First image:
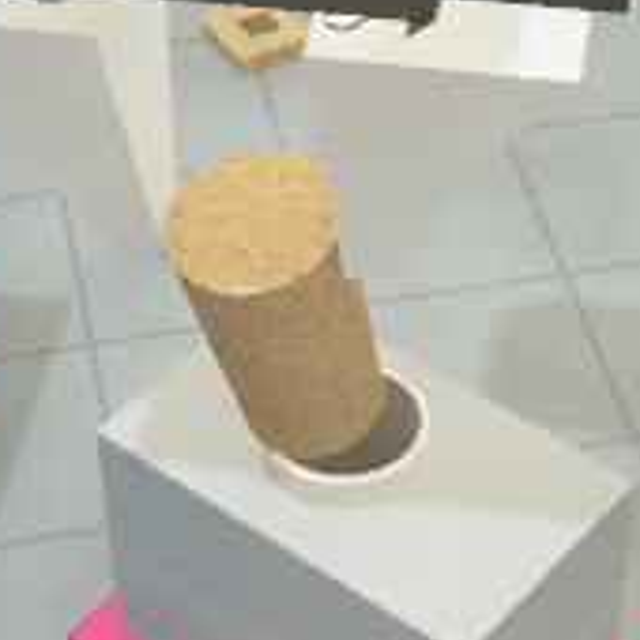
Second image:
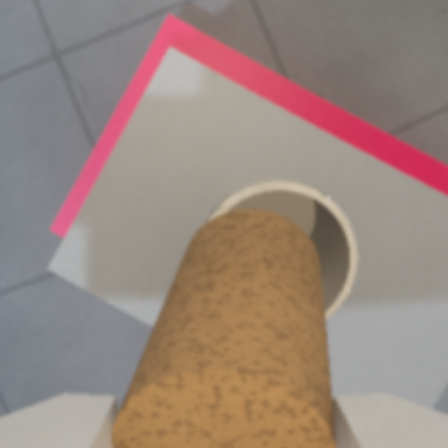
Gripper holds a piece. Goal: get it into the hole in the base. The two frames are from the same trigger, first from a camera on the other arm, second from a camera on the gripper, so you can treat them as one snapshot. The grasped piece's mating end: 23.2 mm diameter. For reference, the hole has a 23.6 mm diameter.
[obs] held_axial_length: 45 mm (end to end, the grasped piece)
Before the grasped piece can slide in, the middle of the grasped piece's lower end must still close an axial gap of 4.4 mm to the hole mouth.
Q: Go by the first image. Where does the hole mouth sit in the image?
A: (344, 419)
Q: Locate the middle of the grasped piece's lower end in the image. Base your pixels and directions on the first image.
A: (314, 397)
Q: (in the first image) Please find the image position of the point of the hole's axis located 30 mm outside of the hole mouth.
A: (342, 272)
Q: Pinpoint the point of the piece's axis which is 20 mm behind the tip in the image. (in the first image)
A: (288, 324)
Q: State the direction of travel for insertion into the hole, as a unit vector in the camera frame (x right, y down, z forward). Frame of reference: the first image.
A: [-0.03, 0.73, 0.68]
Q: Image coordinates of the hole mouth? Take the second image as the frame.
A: (278, 261)
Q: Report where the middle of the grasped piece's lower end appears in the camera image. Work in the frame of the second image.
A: (251, 270)
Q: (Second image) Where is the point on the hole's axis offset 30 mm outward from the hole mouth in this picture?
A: (297, 313)
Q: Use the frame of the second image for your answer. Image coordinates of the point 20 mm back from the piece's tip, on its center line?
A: (241, 338)
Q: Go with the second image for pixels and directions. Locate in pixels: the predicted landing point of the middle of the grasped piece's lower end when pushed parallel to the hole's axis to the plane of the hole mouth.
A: (250, 264)
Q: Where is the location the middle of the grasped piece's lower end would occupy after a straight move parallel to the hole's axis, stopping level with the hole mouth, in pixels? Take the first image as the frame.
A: (314, 418)
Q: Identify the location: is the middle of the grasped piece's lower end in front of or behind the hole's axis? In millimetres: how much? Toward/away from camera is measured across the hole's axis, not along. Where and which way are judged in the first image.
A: 0.5 mm behind
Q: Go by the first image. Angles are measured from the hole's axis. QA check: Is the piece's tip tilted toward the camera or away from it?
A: The tip is tilted 13° away from the camera.
